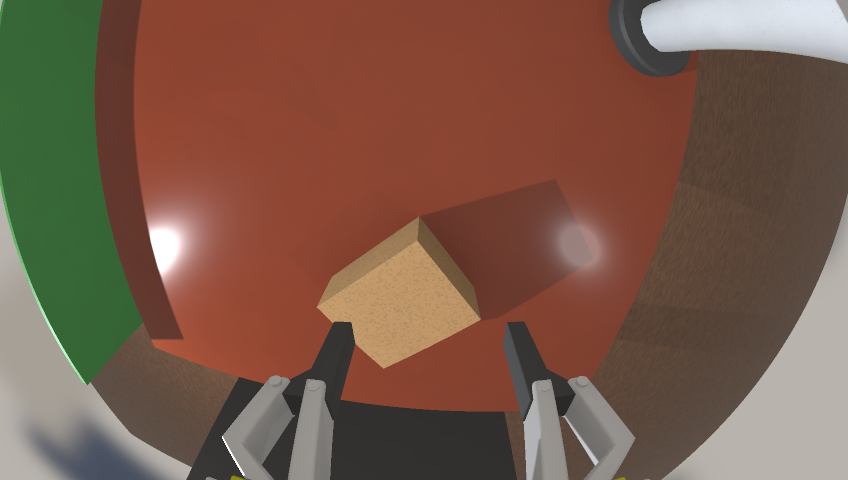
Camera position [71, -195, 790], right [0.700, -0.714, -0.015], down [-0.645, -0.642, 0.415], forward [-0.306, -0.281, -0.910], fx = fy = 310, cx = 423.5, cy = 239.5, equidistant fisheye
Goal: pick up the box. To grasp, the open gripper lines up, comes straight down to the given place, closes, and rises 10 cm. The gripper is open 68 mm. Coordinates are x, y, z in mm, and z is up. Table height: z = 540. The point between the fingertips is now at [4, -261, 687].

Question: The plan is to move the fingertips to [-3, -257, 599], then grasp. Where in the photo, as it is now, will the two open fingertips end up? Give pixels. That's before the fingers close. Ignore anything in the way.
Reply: [368, 251] and [466, 251]

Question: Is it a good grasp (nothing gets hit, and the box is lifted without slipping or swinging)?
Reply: No
